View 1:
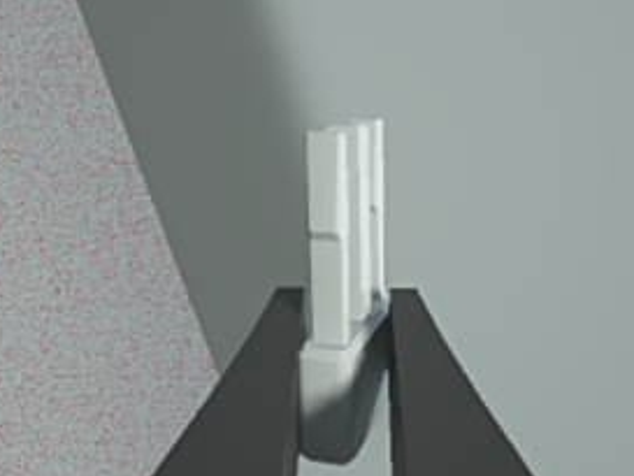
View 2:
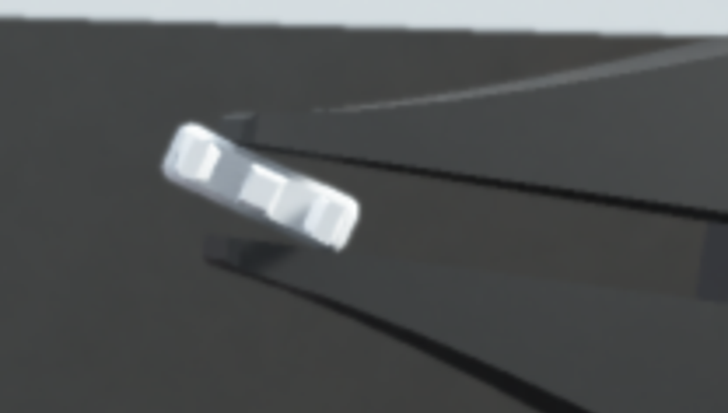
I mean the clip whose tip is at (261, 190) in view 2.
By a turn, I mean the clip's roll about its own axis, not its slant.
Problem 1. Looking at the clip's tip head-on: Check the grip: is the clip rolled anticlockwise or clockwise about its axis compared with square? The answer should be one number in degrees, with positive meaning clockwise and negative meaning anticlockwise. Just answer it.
17

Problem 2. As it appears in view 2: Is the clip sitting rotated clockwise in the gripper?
Yes

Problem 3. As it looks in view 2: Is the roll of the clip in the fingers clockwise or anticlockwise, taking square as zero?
Clockwise
